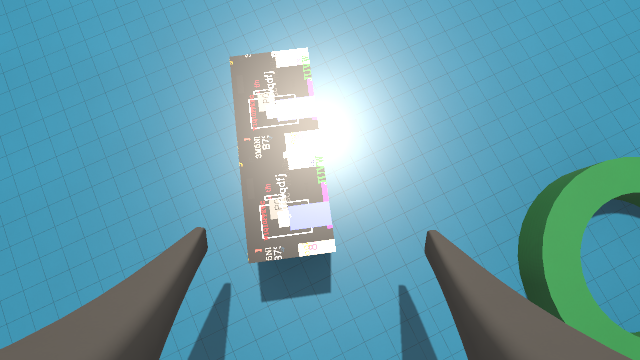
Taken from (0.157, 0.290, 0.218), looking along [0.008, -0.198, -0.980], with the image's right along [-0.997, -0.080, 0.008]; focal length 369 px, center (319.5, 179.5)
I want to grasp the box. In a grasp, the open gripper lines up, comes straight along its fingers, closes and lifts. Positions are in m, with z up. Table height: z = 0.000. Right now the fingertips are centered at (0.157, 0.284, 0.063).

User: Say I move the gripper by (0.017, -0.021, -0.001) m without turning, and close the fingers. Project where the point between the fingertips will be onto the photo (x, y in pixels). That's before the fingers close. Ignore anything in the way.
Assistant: (280, 186)

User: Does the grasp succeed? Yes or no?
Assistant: No
